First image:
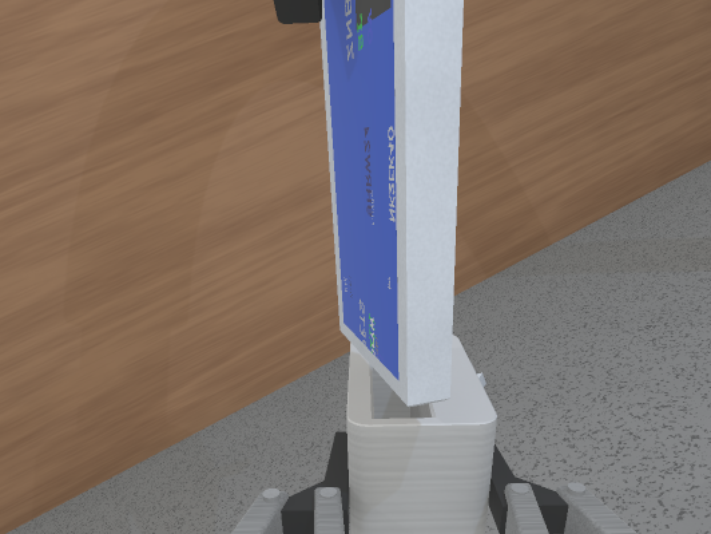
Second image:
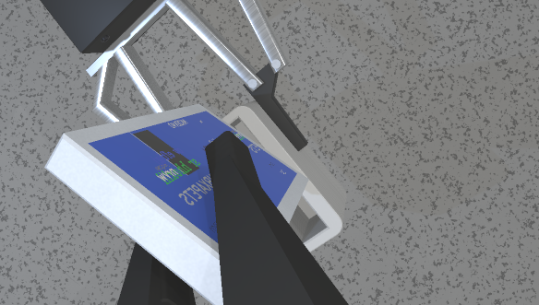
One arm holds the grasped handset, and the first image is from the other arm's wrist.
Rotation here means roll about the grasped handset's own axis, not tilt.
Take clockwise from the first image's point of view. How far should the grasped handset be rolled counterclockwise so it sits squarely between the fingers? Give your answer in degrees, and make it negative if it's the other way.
-17
